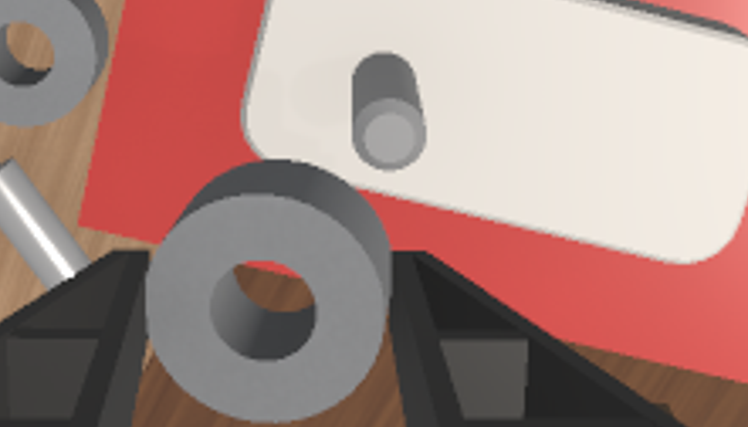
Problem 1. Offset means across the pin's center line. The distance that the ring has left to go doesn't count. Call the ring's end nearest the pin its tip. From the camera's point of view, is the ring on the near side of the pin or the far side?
The far side.
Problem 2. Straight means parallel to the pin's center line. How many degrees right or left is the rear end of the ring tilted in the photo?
6° left.
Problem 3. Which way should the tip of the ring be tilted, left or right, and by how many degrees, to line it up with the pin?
Left, 6 degrees
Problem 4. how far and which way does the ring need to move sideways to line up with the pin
11 mm right
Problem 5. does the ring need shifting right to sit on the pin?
yes
